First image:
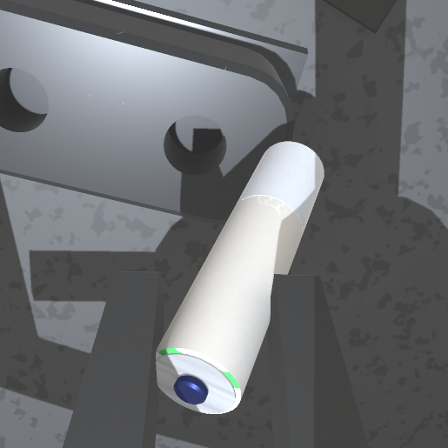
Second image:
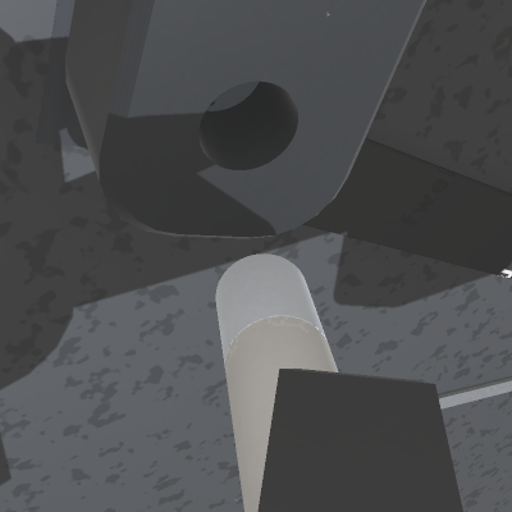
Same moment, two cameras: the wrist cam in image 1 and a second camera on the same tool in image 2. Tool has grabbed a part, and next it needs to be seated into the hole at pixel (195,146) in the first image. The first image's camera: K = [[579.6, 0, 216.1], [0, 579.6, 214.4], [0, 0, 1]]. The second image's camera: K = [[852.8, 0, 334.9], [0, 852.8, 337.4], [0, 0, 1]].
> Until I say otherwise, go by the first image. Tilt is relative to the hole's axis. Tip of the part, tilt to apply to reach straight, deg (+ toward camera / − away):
-10°

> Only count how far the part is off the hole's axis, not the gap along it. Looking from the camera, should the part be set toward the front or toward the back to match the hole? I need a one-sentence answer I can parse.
It should be set toward the front.

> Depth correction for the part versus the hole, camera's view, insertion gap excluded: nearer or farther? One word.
nearer

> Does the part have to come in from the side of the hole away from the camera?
Yes

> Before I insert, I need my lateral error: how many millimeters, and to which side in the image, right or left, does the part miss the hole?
15.9 mm, right

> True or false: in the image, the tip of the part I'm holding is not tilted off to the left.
True

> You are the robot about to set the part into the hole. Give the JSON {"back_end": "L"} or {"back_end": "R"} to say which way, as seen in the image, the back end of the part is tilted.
{"back_end": "L"}

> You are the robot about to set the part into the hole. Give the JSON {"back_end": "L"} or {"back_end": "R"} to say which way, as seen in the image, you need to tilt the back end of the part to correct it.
{"back_end": "R"}
